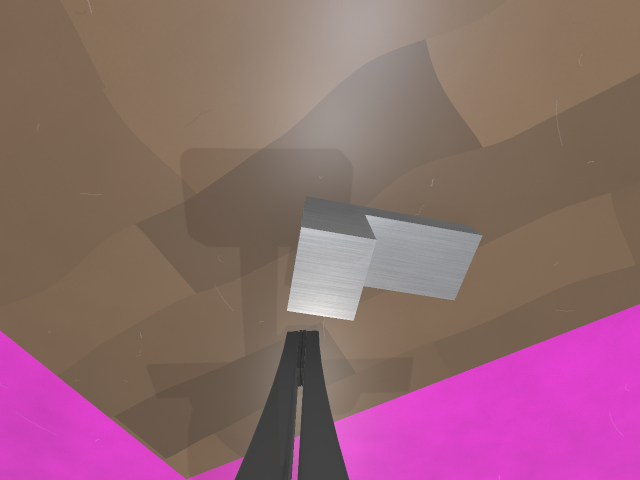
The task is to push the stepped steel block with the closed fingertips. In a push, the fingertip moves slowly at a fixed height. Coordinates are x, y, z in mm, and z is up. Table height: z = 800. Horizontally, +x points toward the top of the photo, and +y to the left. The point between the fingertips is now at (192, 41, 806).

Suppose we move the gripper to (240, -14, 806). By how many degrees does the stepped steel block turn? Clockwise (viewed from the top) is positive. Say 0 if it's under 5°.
-37
